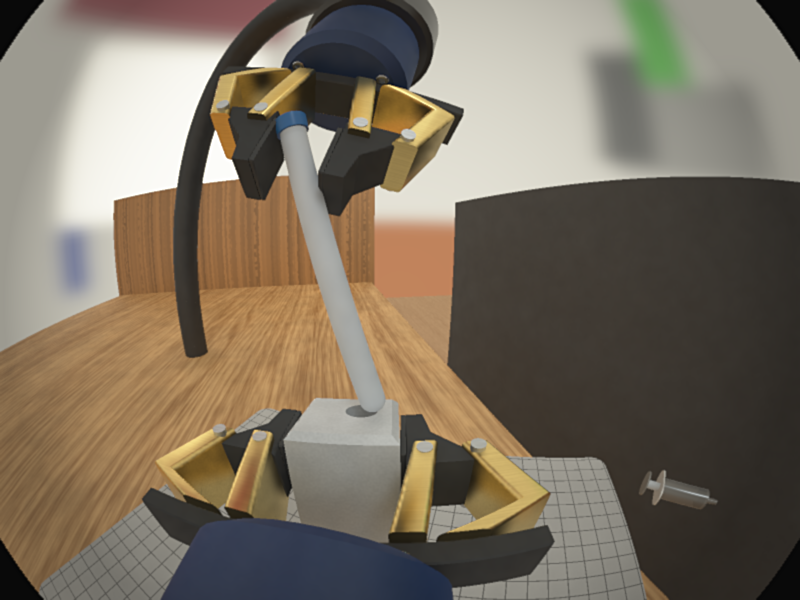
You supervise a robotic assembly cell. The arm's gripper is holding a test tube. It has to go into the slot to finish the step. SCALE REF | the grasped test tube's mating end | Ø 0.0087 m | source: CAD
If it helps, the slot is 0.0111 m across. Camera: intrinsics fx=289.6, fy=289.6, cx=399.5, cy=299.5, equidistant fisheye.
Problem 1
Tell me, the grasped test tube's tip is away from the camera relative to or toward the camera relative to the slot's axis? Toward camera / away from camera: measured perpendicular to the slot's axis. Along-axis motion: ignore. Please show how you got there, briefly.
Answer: Tip at [376, 409], slot at [361, 410]
Gap along the axis ≈ 1.3 mm
Pushed straight in, it lands at [376, 413]
Its miss has a component of 2.7 px toward the camera
Scale that way ≈ 1.15 px/mm
Offset = 2.7 / 1.15 = 2.3 mm
So: Toward
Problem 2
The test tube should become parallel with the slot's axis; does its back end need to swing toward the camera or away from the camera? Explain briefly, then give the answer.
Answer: If it were straight, the test tube would be seen about 67° from end-on
It's seen about 62° from end-on
Its back end leans 67 - 62 = 5° toward the camera, so its tip points away from the camera
So: Away
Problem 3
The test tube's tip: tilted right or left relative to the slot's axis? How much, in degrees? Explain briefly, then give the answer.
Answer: Tip at [376, 409]
50 mm back along its center line: [327, 263]
If it were straight, that would be at [373, 257]
The difference has a component of 45.6 px left
At about 3.26 px/mm, that's 45.6 / 3.26 = 14.0 mm
Its back end leans asin(14.0 / 50) = 16° that way, so its tip points right
So: Right, 16 degrees
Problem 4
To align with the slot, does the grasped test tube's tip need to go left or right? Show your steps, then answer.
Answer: Tip at [376, 409], slot at [361, 410]
Gap along the axis ≈ 1.3 mm
Pushed straight in, it lands at [376, 413]
Its miss has a component of 14.6 px right
Scale that way ≈ 2.96 px/mm
Offset = 14.6 / 2.96 = 4.9 mm
So: Left
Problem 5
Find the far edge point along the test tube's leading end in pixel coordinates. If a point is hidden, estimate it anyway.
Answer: [375, 407]
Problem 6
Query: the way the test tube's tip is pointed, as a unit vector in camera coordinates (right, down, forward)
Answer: [0.28, 0.95, 0.15]
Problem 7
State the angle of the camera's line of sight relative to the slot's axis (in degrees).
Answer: 67 degrees
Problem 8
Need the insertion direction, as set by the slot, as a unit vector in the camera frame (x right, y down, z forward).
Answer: [0.01, 1.00, 0.02]
